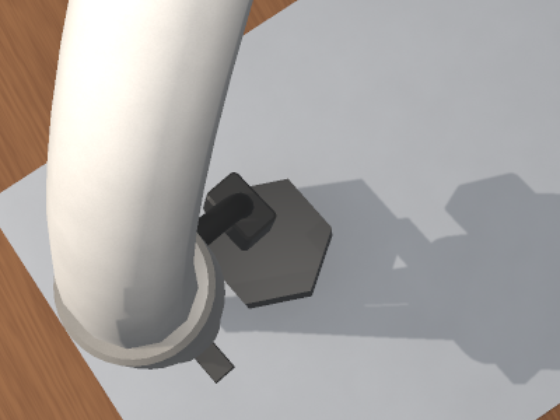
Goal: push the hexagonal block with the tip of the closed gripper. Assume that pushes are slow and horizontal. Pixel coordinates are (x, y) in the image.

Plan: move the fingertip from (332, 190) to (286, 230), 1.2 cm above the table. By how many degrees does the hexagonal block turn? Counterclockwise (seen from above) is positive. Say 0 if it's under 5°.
0
